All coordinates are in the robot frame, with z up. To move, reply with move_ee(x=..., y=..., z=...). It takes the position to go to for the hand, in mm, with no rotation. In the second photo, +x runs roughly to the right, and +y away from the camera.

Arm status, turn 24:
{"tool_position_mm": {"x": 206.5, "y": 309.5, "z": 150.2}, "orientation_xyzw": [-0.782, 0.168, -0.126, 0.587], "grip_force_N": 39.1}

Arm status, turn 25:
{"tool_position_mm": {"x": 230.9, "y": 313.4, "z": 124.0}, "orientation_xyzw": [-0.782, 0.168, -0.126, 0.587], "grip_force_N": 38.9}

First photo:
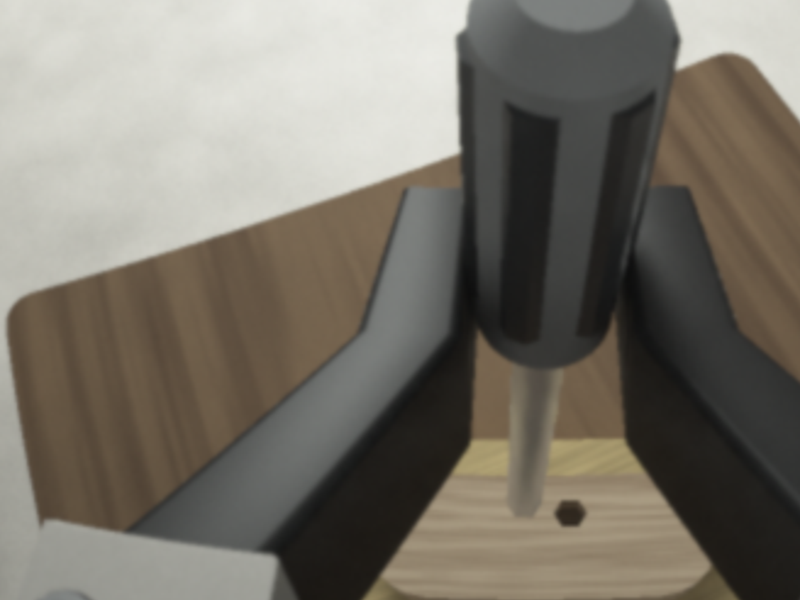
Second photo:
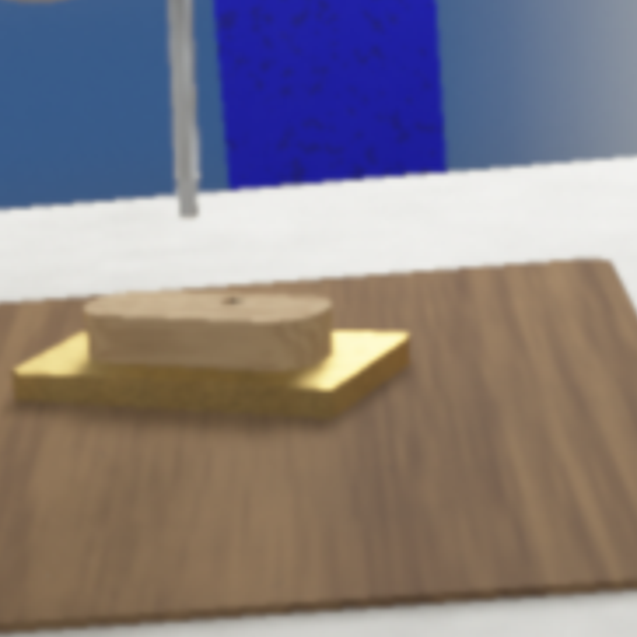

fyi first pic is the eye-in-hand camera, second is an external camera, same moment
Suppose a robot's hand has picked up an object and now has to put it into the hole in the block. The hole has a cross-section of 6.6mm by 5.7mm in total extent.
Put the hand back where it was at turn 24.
move_ee(x=206.5, y=309.5, z=150.2)
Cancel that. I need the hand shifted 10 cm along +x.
move_ee(x=330.9, y=313.4, z=124.0)
